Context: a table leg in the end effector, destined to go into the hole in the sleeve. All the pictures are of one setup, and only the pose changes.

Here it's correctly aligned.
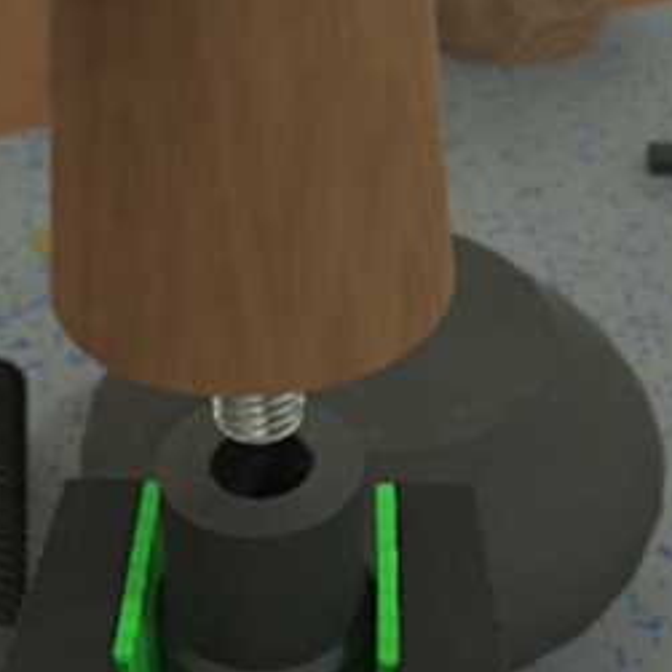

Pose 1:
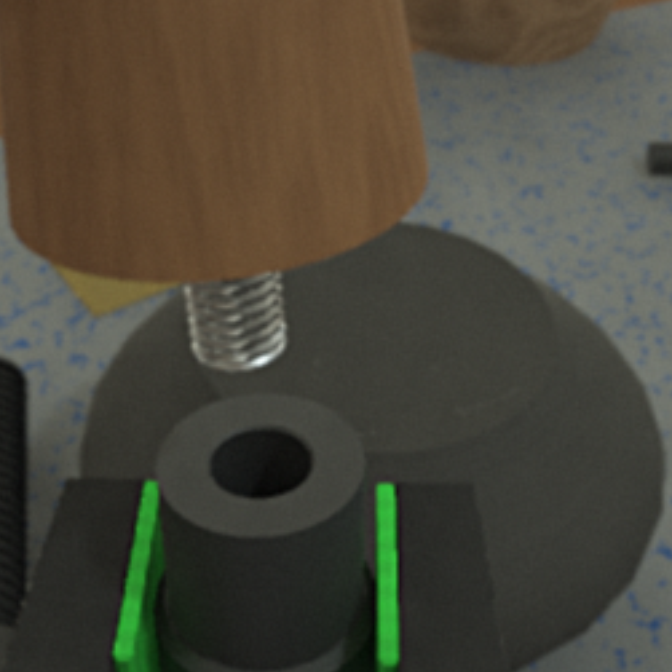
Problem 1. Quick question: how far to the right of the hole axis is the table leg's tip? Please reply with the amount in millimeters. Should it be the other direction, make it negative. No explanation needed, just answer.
-1.4

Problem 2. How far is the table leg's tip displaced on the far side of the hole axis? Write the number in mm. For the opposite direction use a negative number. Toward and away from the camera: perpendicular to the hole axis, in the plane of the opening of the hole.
-1.0

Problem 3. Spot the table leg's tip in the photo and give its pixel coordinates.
(240, 347)

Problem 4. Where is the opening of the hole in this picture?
(260, 460)

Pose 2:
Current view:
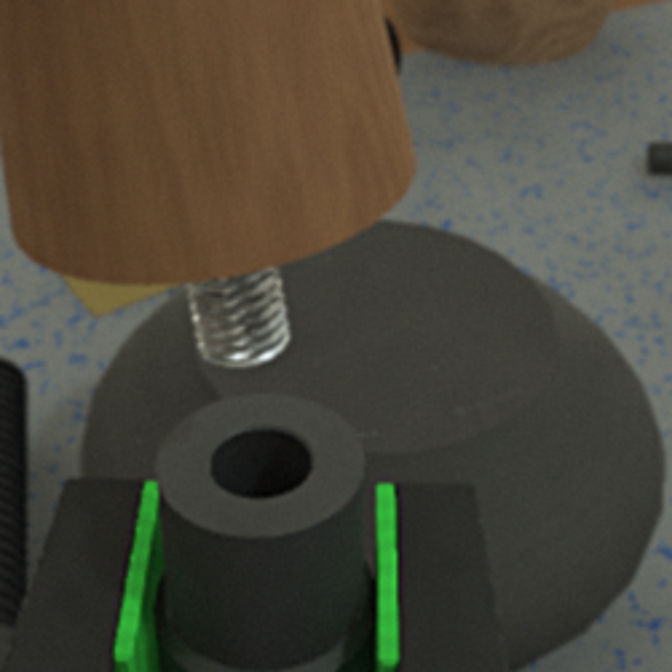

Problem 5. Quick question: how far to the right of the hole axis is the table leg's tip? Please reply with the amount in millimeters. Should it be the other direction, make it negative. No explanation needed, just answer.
-1.0

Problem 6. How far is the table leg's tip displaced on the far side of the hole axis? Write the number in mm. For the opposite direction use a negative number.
1.3

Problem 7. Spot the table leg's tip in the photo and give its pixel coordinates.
(245, 344)

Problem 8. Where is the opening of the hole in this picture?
(260, 460)

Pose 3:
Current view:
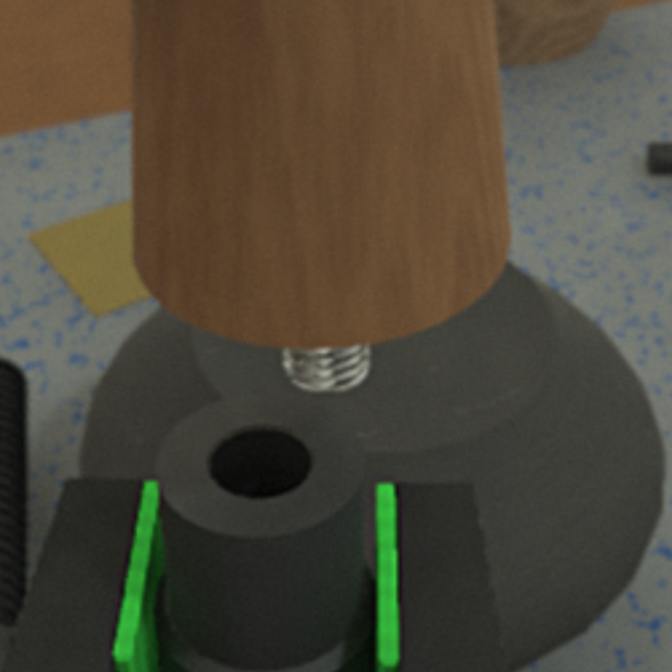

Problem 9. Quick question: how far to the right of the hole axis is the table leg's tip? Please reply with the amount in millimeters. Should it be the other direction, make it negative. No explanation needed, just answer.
6.3

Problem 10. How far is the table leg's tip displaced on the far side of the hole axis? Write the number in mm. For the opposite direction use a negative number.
7.2

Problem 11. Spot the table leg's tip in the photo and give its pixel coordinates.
(327, 368)

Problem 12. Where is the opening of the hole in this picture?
(260, 460)

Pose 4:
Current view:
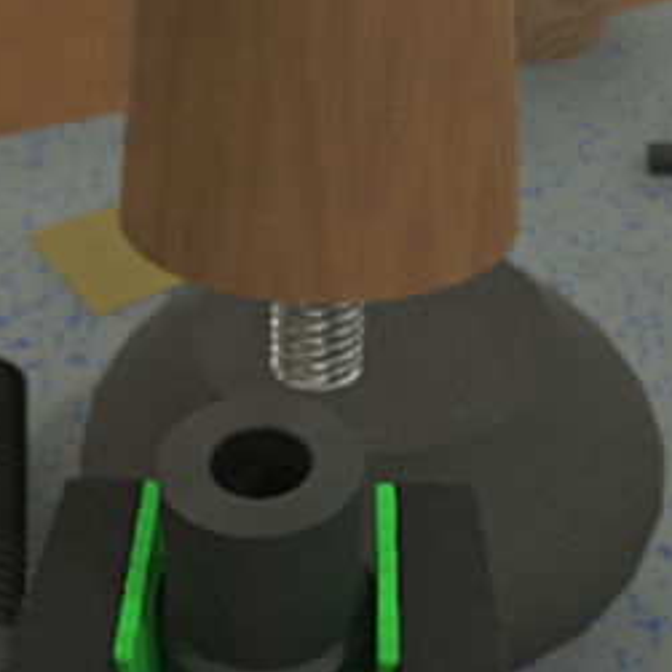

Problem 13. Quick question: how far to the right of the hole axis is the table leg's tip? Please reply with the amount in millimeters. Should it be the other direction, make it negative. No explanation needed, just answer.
5.2

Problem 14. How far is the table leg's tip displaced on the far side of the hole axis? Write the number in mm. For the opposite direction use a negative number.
1.1

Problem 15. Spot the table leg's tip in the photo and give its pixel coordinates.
(316, 368)

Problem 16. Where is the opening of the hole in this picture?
(260, 460)

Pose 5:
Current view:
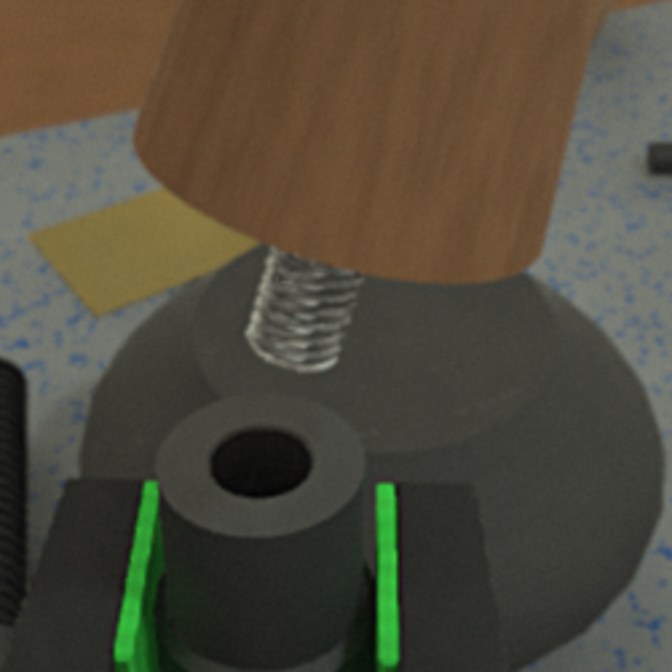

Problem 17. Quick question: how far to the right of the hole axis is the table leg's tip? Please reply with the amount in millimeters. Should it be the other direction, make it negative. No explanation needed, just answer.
3.0

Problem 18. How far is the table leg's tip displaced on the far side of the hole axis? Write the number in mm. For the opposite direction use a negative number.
-3.2

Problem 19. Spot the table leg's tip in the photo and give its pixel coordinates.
(292, 347)

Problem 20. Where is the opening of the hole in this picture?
(260, 460)

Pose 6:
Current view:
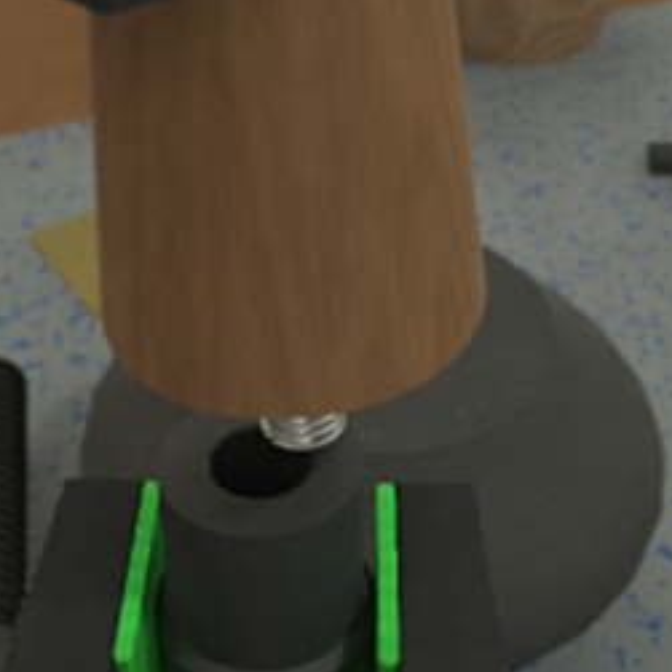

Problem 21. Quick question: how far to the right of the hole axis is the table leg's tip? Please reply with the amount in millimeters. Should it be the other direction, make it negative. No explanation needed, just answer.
4.0

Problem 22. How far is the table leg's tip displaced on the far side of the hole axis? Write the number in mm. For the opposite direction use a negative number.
3.6

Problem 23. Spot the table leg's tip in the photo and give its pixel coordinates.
(303, 422)

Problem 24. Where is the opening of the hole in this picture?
(260, 460)

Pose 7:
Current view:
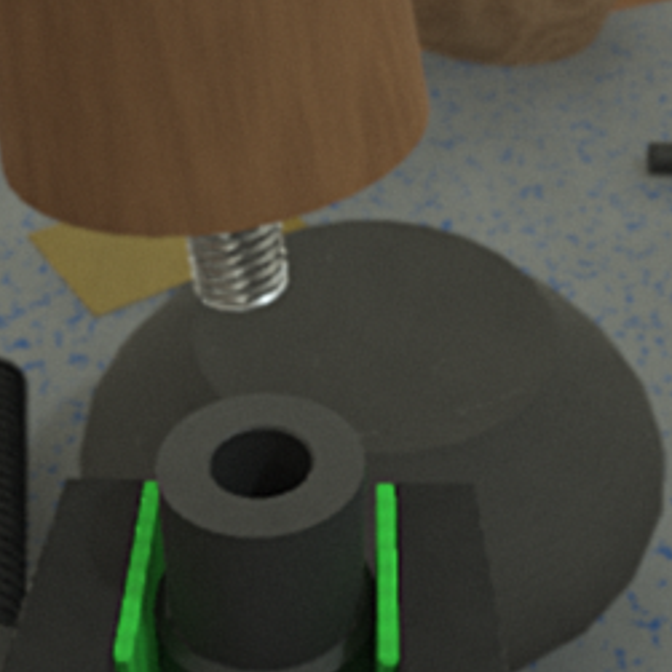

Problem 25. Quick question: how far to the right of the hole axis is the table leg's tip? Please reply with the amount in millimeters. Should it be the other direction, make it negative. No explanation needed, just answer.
-1.0

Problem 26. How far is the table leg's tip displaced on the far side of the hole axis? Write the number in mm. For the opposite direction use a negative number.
0.9

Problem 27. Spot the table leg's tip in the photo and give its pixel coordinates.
(242, 285)

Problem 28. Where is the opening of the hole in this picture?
(260, 460)
